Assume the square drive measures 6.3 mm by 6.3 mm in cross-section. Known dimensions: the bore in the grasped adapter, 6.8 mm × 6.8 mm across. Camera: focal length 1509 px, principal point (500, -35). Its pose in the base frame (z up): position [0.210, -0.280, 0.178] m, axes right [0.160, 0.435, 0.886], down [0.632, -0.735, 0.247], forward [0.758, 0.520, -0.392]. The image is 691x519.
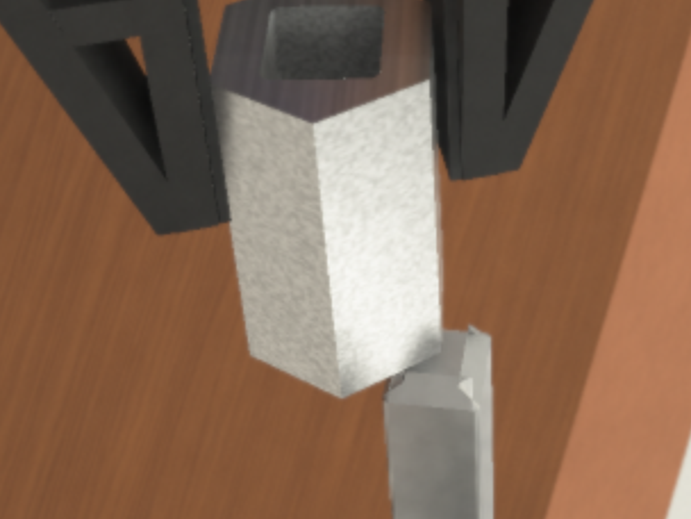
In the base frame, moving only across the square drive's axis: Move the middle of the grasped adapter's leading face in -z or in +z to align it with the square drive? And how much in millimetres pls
+z, 6.7 mm

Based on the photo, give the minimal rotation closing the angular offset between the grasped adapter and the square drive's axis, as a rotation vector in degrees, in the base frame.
[0, 0, 0]

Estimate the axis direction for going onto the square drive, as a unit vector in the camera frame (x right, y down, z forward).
[0.01, 0.81, 0.58]

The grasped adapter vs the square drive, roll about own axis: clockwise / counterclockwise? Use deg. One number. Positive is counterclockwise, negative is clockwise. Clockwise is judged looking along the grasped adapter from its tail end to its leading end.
8

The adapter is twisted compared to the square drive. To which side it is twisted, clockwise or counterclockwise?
Counterclockwise

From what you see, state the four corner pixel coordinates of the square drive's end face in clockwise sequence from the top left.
(404, 318), (481, 325), (471, 388), (390, 381)

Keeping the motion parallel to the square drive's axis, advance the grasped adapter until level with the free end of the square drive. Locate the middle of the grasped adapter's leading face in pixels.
(349, 315)

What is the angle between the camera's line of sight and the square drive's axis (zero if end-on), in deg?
40 deg

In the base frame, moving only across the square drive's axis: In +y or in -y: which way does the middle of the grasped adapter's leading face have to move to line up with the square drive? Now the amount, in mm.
-y, 0.1 mm

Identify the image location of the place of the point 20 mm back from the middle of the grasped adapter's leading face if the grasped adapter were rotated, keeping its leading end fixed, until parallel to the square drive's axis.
(327, 83)

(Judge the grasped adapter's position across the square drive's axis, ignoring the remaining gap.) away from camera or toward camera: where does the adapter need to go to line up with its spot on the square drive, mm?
toward camera, 3.8 mm

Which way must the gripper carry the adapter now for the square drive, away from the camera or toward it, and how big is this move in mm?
Toward the camera, 3.8 mm.

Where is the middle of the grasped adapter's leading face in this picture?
(349, 314)

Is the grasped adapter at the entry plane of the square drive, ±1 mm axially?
Yes

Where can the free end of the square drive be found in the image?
(436, 352)
